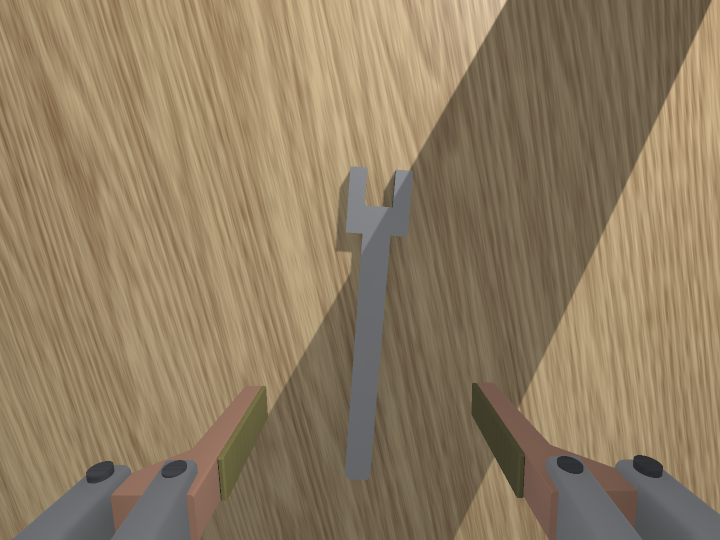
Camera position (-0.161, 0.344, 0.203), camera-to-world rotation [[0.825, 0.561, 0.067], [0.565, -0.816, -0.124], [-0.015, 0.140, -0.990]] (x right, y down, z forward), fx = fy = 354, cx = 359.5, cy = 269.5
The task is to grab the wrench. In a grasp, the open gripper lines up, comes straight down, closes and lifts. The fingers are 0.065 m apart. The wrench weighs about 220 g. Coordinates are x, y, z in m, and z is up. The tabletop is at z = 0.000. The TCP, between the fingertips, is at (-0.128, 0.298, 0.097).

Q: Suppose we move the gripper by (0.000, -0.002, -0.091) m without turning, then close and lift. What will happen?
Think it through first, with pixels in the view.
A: Open fingertips: (309, 324) and (422, 322)
Their height above the table: 0.006 m
Way in: clear.
The fingers overlap it by 0.003 m from their tips.
Width at the pads: 0.015 m
Once gripped, the pads press on it about 5° from head-on.
Weight: about 220 g
Center of mass: (369, 317), 0.003 m horizontally from the middle of where it's gripped
The pads can hold that.
Answer: It's held firmly, and lifts cleanly.
